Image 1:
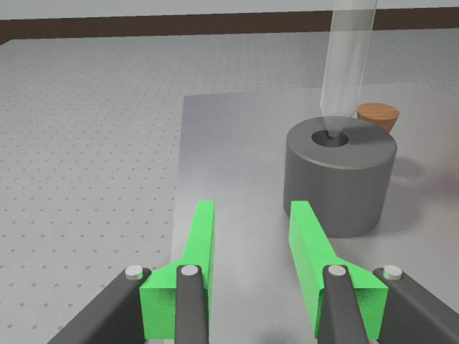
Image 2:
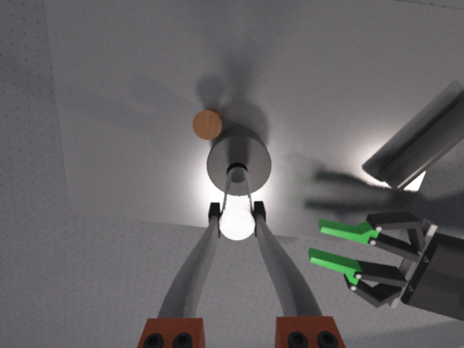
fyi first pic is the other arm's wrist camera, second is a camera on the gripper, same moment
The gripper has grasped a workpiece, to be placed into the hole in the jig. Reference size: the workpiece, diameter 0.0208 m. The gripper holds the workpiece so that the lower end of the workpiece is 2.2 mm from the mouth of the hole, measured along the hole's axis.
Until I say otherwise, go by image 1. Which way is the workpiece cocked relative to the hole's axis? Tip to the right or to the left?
Left
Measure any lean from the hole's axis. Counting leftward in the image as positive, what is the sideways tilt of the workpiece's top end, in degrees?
-2°
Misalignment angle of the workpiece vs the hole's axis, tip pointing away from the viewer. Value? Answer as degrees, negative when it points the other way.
-2
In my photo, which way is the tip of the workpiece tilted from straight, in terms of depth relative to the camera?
Toward the camera
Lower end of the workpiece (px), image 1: (333, 135)
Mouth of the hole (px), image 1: (329, 138)
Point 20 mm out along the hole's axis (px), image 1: (333, 108)
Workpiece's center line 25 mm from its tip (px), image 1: (339, 96)
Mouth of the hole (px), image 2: (237, 173)
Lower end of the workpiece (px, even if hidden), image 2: (238, 172)
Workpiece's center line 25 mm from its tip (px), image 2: (238, 180)
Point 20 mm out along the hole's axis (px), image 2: (237, 180)
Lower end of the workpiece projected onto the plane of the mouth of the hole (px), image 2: (238, 171)
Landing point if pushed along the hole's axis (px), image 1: (333, 138)
